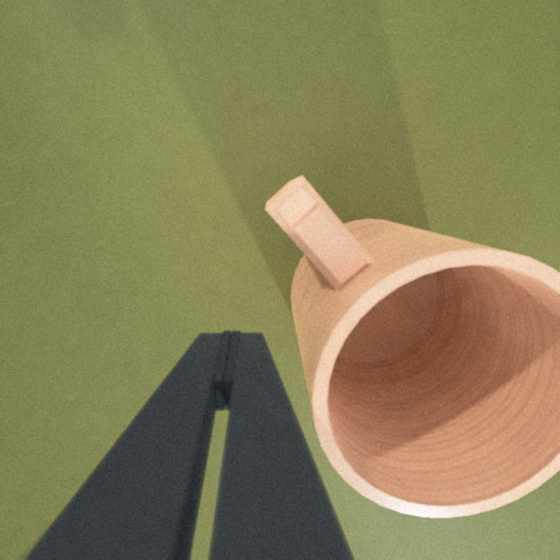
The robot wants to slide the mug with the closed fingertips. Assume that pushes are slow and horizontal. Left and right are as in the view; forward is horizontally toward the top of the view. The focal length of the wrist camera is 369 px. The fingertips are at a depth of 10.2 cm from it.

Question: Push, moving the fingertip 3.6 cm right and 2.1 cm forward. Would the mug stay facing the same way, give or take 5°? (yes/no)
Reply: no

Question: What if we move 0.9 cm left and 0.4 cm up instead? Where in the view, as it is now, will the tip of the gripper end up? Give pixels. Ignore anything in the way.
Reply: [195, 350]

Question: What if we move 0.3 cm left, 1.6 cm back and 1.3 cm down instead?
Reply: [229, 376]

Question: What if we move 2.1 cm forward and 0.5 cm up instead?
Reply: [228, 276]

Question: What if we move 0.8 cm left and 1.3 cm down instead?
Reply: [210, 327]

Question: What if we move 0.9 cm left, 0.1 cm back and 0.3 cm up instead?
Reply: [198, 352]

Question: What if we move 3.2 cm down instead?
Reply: [240, 308]
